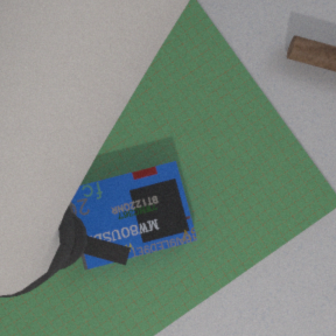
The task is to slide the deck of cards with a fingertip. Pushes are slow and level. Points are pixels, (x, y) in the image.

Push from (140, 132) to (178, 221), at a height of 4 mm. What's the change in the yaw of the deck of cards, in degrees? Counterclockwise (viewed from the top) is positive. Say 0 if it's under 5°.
-49
